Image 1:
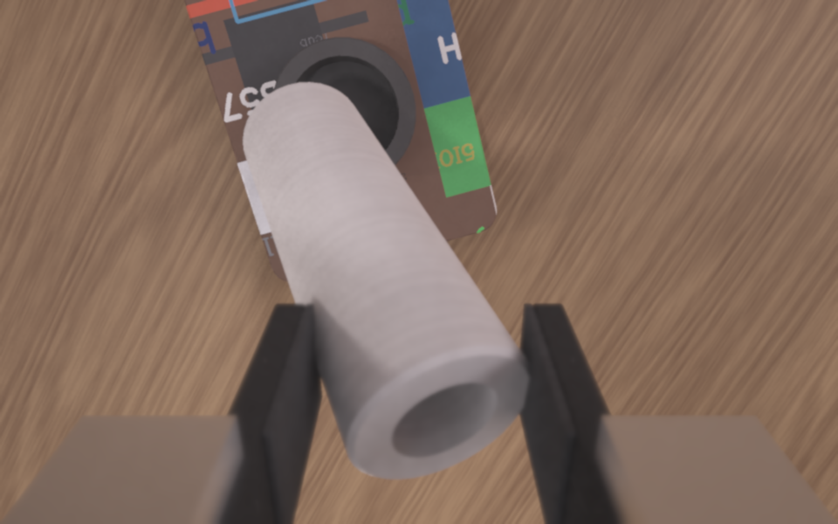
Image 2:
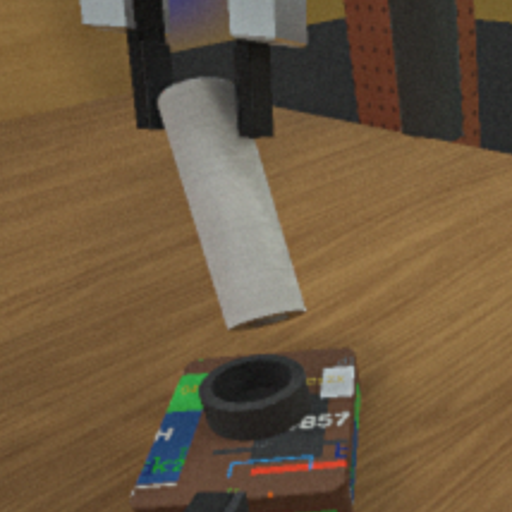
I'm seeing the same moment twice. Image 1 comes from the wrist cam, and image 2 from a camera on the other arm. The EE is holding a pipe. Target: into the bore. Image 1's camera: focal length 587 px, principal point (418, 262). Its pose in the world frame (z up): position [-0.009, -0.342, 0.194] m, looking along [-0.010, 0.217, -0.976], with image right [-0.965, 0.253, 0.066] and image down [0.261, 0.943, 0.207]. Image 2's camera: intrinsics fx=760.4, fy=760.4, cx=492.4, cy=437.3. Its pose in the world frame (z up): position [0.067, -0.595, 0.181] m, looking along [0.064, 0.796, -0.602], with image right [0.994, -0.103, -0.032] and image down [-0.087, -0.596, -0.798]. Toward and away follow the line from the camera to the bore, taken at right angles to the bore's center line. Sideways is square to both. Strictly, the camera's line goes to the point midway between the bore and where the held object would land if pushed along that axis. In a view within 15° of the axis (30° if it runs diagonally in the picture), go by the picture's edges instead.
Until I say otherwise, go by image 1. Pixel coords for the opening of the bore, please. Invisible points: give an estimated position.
(344, 113)

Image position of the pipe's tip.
(304, 139)

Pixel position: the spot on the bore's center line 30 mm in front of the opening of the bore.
(335, 107)

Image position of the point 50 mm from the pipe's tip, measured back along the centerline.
(373, 277)

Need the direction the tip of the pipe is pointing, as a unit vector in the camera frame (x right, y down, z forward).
[-0.37, -0.62, 0.69]

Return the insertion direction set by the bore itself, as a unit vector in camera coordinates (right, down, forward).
[-0.07, -0.21, 0.98]

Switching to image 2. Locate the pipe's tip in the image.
(267, 320)

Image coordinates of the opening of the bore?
(252, 380)

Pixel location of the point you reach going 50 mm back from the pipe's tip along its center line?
(225, 182)

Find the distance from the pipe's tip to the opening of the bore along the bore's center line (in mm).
21.4 mm

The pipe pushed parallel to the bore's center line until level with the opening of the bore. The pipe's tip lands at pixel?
(279, 371)

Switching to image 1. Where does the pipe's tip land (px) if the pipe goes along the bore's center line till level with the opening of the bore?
(314, 139)

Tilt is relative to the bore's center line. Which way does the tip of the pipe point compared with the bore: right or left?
Left

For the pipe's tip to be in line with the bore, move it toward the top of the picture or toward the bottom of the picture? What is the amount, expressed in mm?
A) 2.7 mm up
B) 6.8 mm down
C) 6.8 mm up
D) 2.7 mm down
C

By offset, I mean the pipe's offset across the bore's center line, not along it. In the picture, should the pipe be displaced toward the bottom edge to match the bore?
No

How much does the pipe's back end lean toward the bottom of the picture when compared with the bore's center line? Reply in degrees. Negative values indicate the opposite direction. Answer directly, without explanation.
28

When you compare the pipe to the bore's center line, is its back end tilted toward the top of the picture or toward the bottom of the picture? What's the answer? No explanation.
Down

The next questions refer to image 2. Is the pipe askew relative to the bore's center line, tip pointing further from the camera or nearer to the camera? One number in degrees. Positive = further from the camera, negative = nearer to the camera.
-34

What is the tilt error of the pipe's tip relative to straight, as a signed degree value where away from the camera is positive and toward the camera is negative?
-34°
